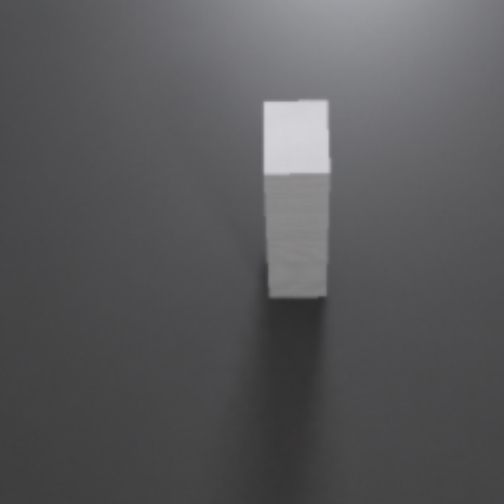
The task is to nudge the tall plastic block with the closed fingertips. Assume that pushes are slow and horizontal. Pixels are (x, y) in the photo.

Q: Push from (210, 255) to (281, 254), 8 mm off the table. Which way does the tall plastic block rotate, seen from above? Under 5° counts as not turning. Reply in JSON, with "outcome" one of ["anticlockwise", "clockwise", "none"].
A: {"outcome": "none"}

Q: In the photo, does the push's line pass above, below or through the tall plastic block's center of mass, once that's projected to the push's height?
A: Through it
